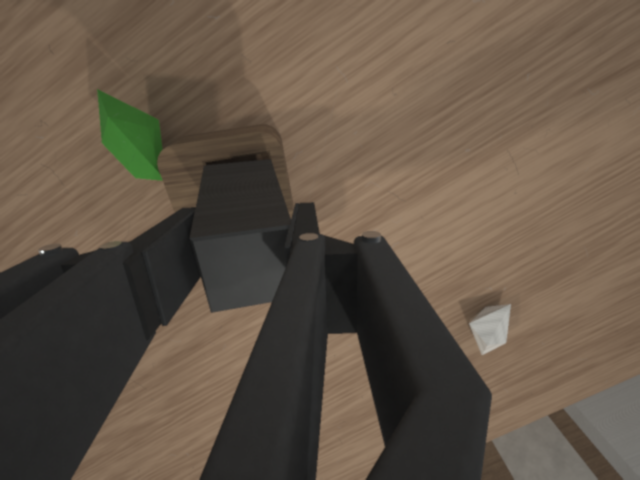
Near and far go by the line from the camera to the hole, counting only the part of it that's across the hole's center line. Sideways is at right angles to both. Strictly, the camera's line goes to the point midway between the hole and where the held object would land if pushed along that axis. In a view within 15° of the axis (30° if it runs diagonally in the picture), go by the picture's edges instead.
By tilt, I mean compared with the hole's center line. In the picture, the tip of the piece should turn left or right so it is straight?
right
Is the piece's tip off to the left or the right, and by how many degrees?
The left, 8.8°
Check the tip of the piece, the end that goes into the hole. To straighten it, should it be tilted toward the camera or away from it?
Away from it
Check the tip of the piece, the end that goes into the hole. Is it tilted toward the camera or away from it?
Toward the camera
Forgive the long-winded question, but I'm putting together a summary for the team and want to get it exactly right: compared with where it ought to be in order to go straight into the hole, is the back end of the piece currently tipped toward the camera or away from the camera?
Away
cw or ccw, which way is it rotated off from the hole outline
cw
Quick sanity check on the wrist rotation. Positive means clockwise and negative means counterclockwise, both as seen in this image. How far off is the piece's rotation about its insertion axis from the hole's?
5.3°
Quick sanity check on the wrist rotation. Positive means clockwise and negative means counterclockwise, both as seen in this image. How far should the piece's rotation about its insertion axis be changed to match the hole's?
-5.3°
